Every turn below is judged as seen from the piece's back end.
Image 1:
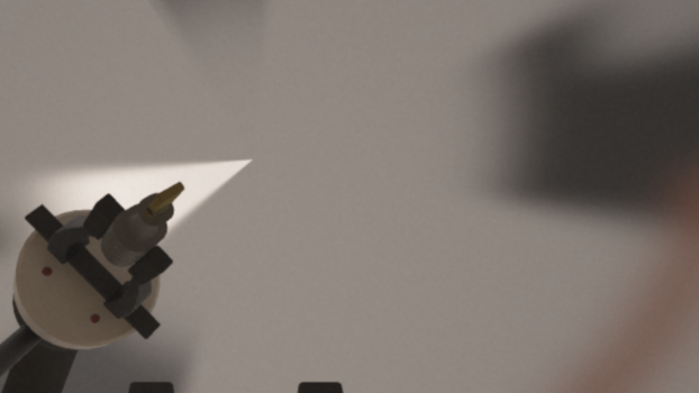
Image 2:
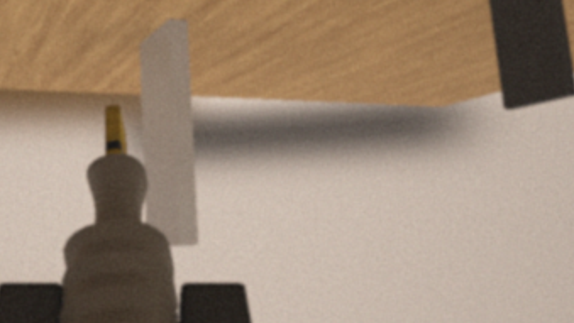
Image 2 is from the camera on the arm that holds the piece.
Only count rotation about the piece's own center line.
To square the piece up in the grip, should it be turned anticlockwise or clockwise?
Clockwise
